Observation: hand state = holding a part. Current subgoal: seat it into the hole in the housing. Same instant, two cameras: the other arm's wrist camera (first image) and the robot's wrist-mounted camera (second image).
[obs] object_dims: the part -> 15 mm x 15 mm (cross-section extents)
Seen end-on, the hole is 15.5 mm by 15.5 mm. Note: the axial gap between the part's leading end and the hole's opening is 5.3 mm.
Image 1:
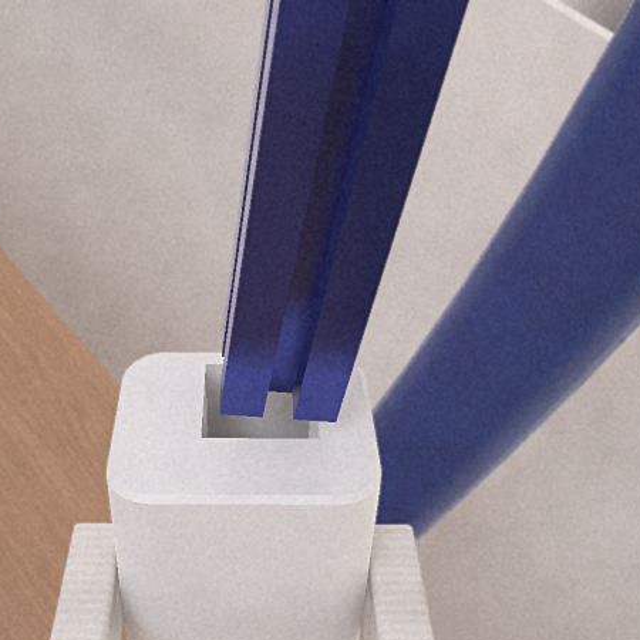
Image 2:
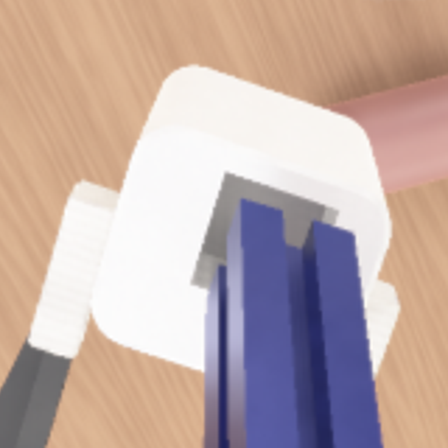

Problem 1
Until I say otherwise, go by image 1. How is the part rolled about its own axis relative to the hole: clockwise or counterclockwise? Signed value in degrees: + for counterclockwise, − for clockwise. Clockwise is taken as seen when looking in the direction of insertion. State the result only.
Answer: 0

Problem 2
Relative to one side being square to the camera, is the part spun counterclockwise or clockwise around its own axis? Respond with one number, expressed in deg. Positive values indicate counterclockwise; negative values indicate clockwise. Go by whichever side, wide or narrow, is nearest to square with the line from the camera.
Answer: 10

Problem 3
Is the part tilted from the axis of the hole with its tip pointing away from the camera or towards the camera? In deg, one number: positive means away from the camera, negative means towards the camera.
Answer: 13

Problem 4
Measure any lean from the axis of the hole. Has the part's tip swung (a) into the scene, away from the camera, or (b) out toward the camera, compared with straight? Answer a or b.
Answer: a

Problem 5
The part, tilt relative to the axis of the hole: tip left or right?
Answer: Left

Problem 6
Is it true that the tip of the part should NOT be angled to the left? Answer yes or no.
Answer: yes
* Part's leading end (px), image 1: (277, 372)
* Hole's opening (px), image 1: (259, 399)
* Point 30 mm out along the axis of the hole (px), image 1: (264, 204)
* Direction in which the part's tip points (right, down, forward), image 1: [-0.12, 0.64, 0.76]
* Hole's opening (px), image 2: (264, 247)
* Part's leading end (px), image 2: (279, 266)
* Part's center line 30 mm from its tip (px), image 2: (286, 389)
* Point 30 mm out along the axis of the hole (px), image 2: (262, 306)
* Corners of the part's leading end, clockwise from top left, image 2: (240, 197), (354, 231), (315, 332), (205, 301)
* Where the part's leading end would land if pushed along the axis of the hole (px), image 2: (279, 257)
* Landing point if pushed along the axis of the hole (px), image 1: (276, 402)
